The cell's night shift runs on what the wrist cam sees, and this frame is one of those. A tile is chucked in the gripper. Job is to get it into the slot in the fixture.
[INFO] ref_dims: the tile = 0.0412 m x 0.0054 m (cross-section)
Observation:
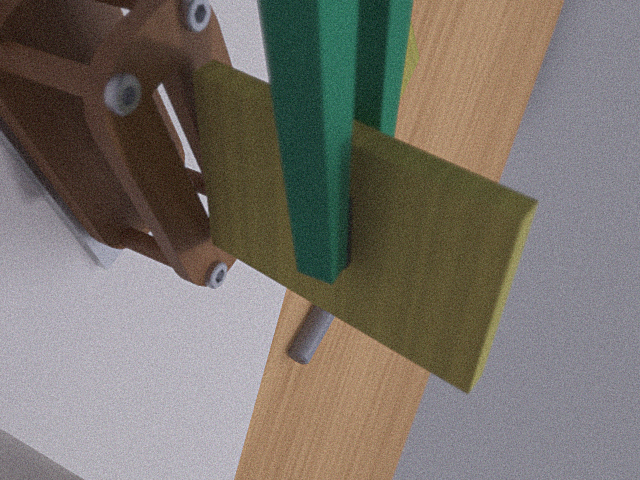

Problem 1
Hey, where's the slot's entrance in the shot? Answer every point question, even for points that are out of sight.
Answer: (199, 162)
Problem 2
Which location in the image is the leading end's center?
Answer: (212, 160)
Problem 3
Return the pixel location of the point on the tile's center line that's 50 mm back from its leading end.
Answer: (437, 277)
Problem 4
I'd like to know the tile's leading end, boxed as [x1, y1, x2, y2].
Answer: [191, 58, 228, 243]
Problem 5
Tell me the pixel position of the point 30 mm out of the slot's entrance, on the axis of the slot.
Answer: (335, 211)
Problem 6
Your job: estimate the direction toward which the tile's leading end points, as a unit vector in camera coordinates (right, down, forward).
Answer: [-0.80, -0.43, 0.41]
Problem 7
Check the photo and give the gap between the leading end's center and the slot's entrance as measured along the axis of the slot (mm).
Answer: 2.1 mm
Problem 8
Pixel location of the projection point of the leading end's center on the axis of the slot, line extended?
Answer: (208, 166)
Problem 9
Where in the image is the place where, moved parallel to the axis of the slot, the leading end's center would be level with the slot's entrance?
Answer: (203, 156)
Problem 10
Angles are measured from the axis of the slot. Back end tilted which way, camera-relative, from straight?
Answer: Toward the camera.
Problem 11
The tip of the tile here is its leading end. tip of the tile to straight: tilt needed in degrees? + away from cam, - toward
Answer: -4°
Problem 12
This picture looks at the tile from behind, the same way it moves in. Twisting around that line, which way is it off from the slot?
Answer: Clockwise.
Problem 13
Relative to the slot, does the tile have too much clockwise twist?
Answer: Yes.
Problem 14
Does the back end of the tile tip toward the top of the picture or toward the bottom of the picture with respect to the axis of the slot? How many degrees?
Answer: Down, 7°
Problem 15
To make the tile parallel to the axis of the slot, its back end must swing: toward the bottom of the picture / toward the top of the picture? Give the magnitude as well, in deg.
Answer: Up, 7°
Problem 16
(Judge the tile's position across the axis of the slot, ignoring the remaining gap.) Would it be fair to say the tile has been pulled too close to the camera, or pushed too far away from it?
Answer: pushed
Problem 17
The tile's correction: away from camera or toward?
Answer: Toward the camera.
